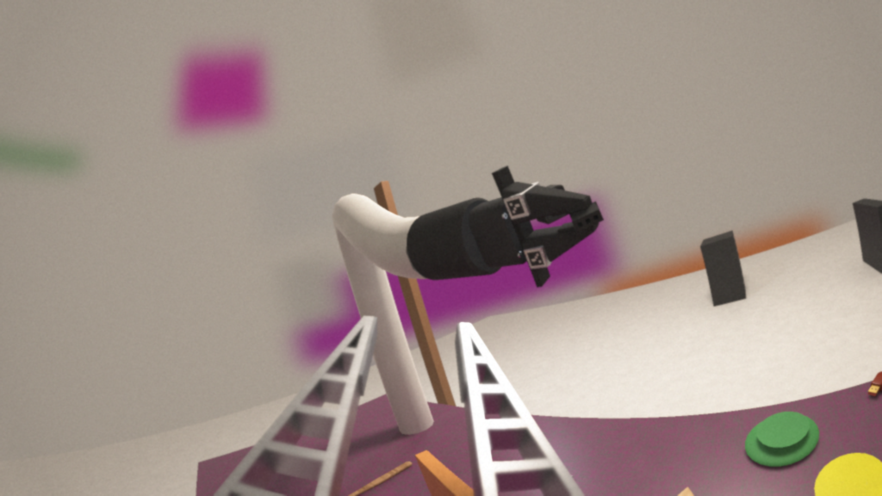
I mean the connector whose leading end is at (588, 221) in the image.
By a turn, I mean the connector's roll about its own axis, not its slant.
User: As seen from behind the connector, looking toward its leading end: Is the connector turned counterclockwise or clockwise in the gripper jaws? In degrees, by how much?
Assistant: 6° clockwise
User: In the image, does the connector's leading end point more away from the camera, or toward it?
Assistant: toward
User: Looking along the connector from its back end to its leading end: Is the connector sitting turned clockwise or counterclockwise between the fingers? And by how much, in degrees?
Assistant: 6° clockwise
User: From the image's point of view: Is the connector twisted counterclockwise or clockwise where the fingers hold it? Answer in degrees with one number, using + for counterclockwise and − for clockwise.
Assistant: 6
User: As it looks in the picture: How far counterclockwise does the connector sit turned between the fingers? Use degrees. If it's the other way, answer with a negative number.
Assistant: 6
